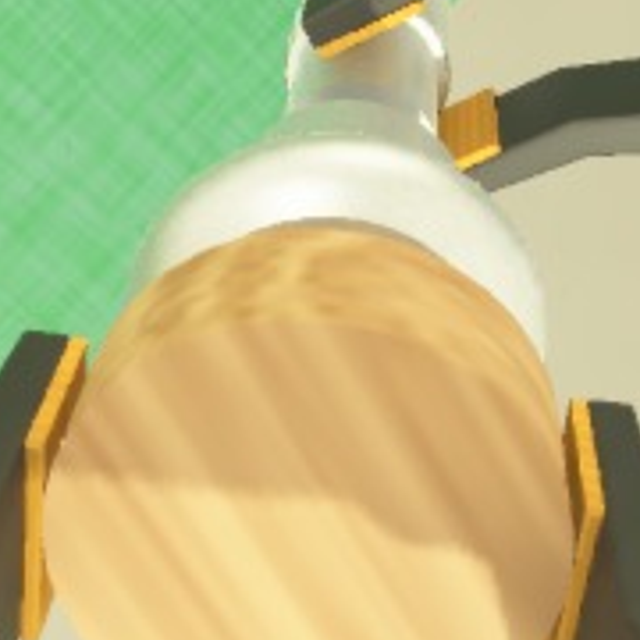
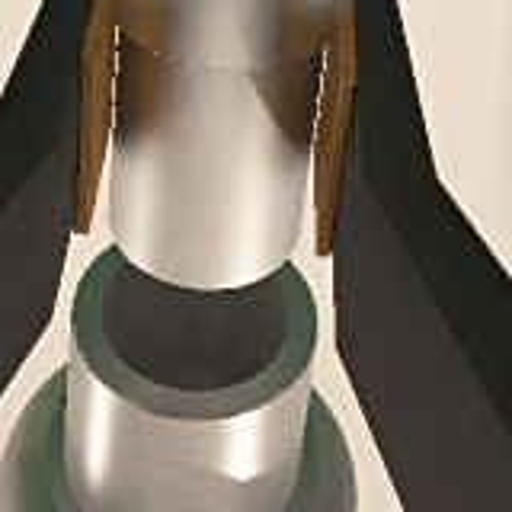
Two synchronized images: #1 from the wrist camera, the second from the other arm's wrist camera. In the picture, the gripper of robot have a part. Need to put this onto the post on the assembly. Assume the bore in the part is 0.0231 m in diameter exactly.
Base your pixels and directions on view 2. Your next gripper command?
It's lined up and straight, so push it straight on.
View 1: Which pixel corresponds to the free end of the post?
[356, 156]
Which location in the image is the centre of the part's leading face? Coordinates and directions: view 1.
[350, 205]
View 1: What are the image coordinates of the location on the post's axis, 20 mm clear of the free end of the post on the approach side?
[348, 221]
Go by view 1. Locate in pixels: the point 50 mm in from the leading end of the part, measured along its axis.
[321, 433]
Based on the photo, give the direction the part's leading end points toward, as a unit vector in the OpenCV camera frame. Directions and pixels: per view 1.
[0.03, -0.39, 0.92]
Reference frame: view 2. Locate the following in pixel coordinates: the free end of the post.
[205, 213]
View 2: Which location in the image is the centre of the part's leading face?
[195, 310]
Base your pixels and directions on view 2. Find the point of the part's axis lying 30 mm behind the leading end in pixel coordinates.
[179, 479]
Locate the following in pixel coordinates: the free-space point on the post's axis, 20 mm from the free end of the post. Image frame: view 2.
[193, 337]
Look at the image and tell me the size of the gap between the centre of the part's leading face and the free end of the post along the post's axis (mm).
15.4 mm
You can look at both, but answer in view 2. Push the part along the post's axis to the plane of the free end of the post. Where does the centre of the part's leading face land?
[205, 213]
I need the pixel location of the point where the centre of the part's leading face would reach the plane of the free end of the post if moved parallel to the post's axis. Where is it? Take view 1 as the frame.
[356, 156]
